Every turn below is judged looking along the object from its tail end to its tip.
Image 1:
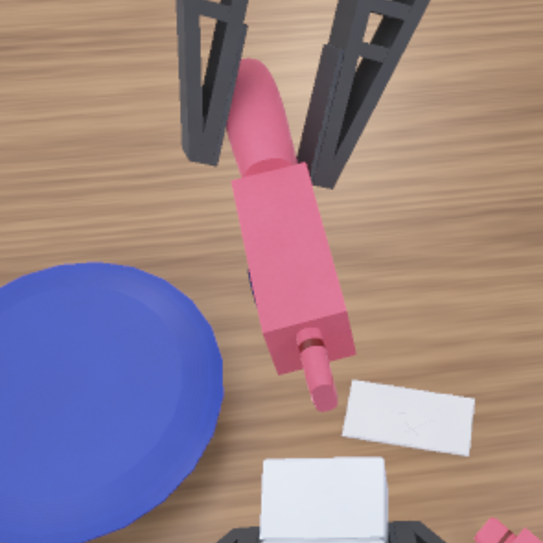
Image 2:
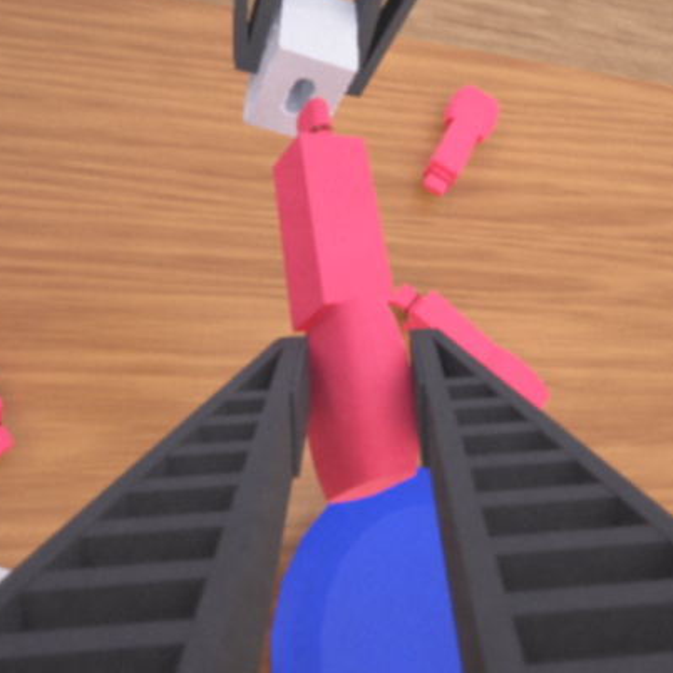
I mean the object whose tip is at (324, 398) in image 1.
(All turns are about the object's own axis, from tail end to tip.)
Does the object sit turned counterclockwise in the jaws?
No
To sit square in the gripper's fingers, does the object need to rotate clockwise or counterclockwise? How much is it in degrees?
Counterclockwise, 28 degrees
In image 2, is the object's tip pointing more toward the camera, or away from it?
Away
